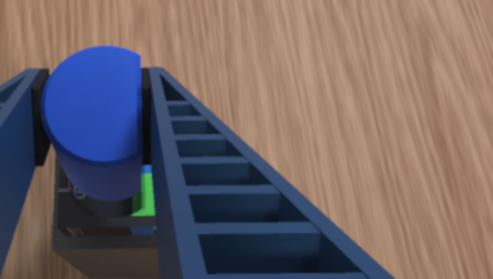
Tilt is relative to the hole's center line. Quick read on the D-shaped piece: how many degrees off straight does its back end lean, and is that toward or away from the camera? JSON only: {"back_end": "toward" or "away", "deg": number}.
{"back_end": "toward", "deg": 2}
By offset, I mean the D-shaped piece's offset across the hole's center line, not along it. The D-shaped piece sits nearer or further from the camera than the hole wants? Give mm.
Further, 1 mm.
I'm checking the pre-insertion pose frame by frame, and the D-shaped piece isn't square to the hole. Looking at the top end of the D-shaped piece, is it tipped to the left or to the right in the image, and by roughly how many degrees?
To the right, about 2°
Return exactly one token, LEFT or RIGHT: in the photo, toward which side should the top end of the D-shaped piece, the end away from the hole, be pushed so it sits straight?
LEFT
